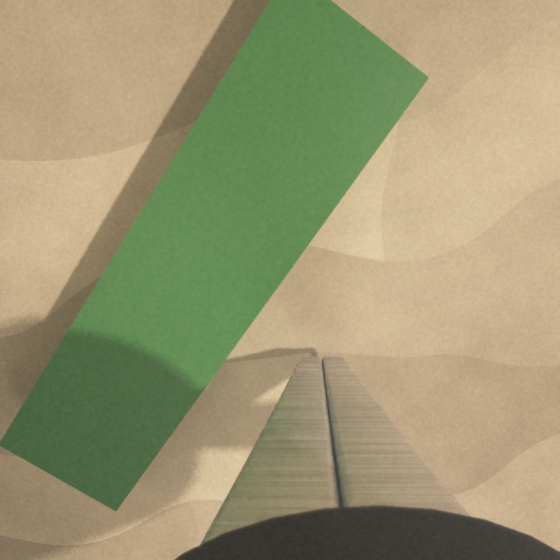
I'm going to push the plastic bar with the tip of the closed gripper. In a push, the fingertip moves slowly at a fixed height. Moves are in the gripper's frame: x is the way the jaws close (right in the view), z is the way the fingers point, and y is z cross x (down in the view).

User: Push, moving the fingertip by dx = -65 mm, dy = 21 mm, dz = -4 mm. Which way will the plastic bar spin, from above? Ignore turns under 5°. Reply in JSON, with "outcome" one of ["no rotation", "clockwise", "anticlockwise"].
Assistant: {"outcome": "clockwise"}

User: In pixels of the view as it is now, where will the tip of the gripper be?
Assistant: (122, 423)

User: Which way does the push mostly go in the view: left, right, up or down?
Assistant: left

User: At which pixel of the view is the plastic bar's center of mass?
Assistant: (195, 275)

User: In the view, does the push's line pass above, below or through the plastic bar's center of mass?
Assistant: Below it

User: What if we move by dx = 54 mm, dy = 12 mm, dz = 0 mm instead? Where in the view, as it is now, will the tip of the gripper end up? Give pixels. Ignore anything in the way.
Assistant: (488, 392)

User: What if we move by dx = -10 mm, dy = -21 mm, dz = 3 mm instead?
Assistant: (288, 299)
